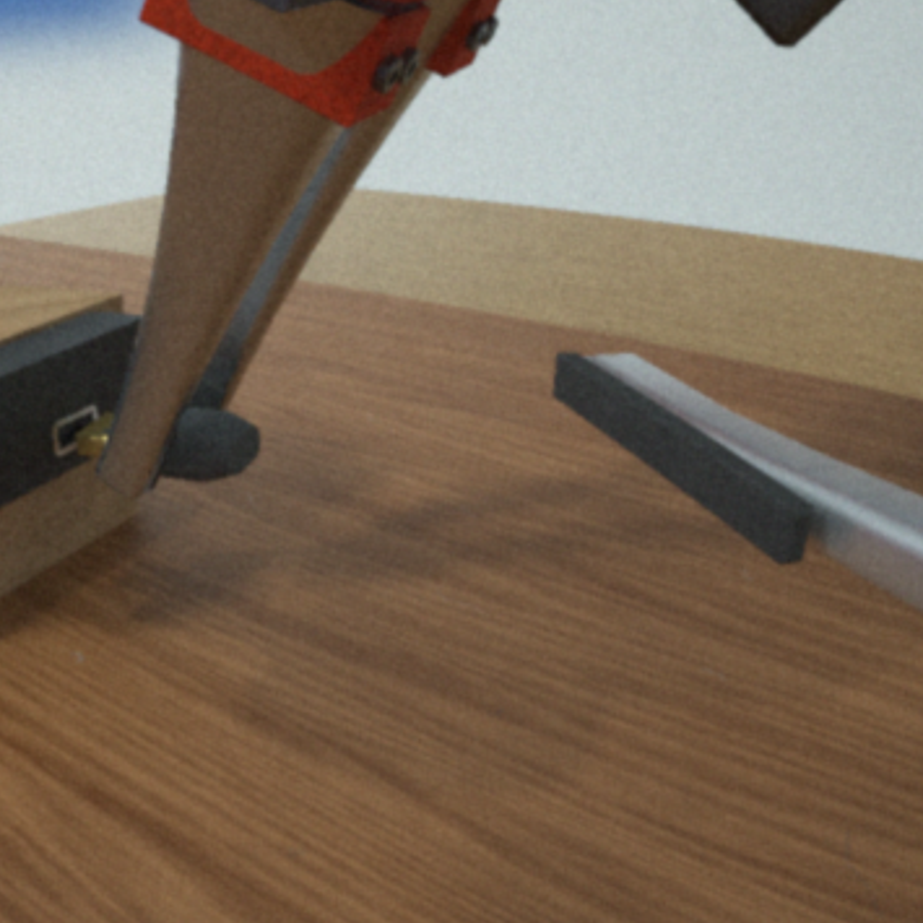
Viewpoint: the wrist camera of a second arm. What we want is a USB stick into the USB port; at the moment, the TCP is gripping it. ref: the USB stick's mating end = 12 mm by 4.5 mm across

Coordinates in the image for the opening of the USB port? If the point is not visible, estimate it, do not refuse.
(76, 430)
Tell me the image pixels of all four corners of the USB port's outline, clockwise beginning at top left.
(56, 428), (93, 409), (95, 432), (58, 451)
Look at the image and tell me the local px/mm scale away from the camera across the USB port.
2.9
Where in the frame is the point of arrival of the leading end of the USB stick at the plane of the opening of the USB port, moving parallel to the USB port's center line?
(76, 430)
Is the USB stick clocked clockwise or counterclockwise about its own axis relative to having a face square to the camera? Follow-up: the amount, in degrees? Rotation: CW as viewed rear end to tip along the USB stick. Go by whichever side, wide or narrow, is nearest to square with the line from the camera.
Counterclockwise, 27 degrees
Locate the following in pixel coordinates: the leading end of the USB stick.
(92, 433)
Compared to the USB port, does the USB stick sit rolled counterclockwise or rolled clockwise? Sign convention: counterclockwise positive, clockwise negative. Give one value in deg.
5
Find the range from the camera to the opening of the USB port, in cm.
24.8 cm
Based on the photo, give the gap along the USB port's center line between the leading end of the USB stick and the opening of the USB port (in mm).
4.1 mm
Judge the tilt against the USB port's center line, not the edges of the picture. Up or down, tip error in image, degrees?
Down 3°
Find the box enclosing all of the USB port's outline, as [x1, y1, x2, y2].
[56, 409, 95, 451]
